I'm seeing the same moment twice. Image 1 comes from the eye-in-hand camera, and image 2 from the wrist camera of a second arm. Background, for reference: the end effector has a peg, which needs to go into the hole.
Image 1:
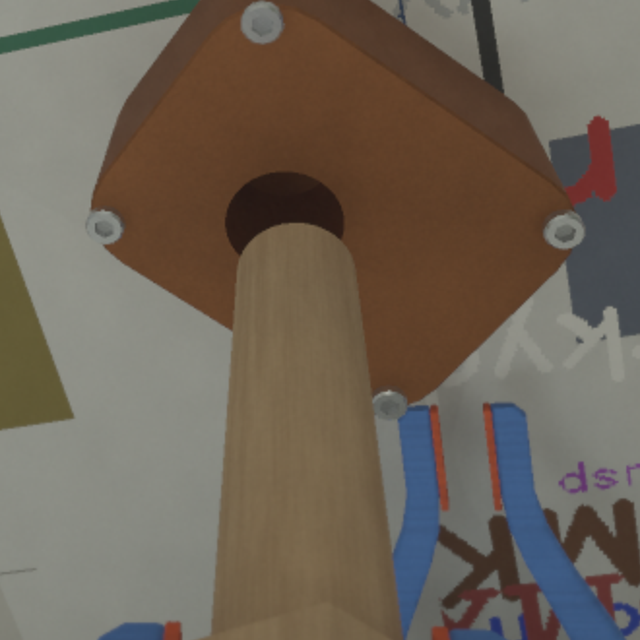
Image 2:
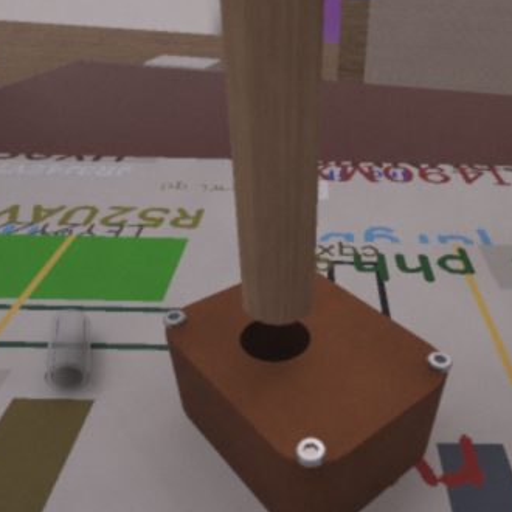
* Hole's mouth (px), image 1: (284, 224)
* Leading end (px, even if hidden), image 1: (296, 269)
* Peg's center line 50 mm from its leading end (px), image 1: (302, 492)
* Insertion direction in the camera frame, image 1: [0.07, -0.39, 0.92]
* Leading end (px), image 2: (278, 309)
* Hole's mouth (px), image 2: (275, 337)
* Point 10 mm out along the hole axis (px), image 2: (274, 310)
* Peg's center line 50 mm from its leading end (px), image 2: (274, 107)
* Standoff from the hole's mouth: 11.6 mm
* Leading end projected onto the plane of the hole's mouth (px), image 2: (279, 341)
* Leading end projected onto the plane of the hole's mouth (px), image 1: (294, 231)
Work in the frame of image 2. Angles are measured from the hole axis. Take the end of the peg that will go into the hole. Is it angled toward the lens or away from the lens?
Toward the lens
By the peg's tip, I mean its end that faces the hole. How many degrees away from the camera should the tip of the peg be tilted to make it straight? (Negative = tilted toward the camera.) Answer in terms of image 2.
2°
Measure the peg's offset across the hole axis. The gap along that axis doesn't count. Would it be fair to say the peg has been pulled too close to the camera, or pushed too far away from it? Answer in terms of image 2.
pulled
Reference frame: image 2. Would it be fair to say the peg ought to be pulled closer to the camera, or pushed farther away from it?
pushed
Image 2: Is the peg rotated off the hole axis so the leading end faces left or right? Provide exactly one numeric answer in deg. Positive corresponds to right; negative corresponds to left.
-1
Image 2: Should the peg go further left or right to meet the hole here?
left
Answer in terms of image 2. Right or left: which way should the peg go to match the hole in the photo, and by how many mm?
Left, 1.3 mm
